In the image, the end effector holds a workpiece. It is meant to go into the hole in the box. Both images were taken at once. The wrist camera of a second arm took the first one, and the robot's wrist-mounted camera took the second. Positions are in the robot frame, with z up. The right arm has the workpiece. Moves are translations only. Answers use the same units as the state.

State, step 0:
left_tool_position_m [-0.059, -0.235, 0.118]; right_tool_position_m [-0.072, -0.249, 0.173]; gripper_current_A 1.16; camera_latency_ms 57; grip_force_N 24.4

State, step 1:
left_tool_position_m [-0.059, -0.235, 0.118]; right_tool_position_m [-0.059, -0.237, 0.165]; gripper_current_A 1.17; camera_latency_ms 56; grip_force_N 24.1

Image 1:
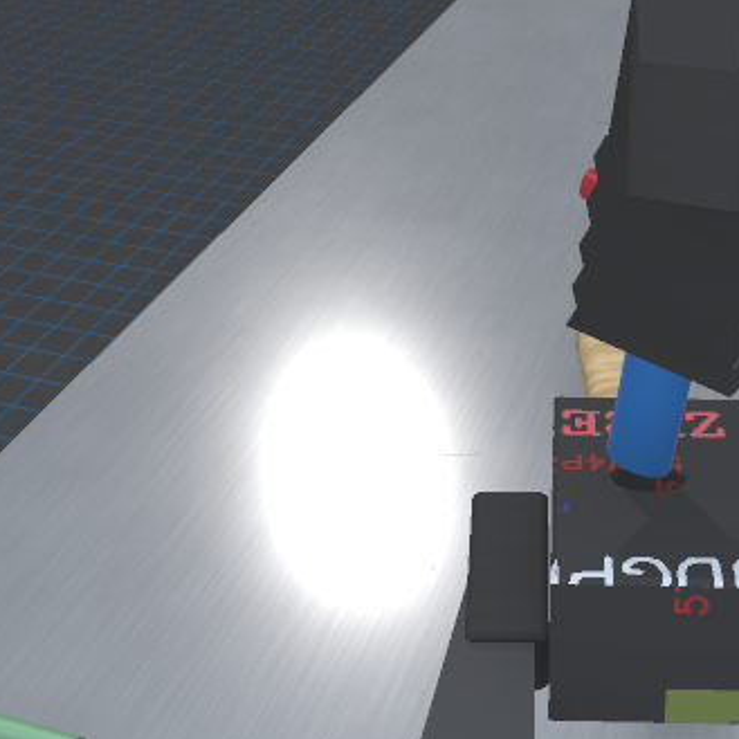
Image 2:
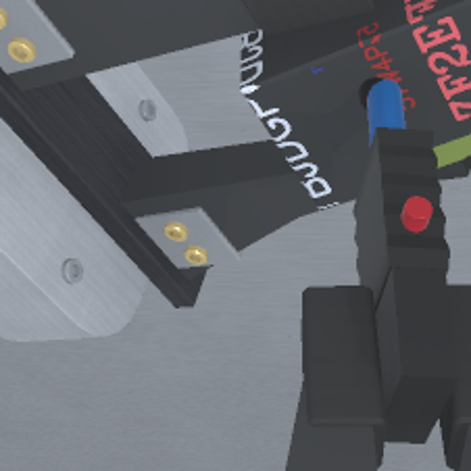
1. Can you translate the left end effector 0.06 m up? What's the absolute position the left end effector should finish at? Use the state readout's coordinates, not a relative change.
[-0.059, -0.235, 0.178]
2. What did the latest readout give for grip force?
24.1 N
